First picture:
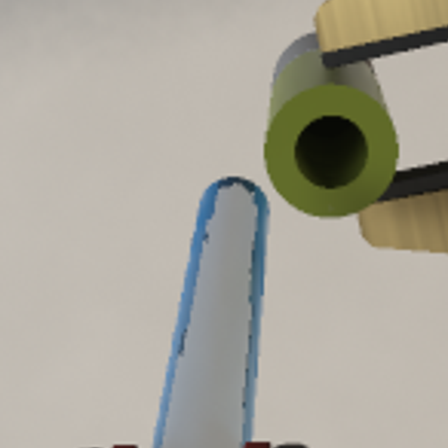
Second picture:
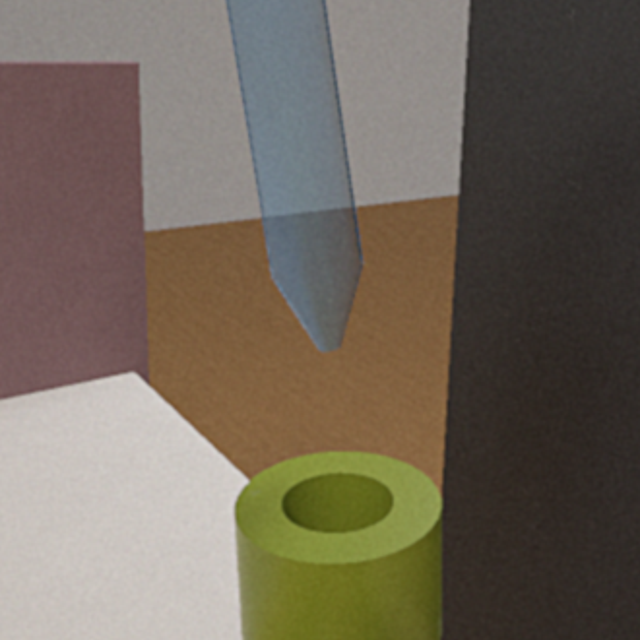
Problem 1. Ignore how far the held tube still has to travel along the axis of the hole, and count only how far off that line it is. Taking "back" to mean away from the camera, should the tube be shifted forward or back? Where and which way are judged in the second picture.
forward
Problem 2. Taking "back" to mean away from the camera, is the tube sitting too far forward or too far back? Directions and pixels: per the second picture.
too far back
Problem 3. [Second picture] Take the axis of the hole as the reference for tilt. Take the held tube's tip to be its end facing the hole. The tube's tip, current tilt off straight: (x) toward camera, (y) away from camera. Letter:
x
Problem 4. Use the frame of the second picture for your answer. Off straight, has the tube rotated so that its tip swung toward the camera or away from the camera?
Toward the camera
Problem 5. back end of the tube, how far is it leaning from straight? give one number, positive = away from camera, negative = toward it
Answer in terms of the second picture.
+2.2°
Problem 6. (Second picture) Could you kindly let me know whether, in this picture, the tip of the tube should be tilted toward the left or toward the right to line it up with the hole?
The tip should be tilted toward the left.
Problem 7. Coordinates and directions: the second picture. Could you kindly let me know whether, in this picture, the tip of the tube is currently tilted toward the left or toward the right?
The tip is tilted toward the right.
